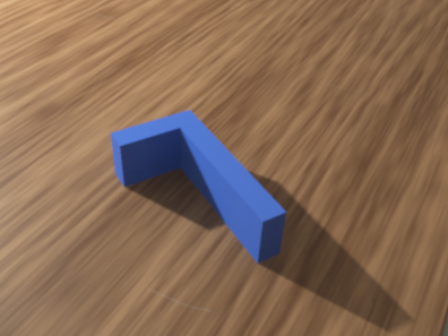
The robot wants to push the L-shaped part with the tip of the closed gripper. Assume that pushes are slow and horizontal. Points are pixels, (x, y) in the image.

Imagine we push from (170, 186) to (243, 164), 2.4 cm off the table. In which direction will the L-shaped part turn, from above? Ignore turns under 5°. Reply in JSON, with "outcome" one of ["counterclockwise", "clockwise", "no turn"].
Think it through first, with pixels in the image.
In the image, it goes mostly right.
The center of mass is at (199, 171). Projected to the push's height, it's at (199, 162).
The push's line passes below the center of mass.
Pushing right, below the center of mass, turns it counterclockwise.
Answer: {"outcome": "counterclockwise"}
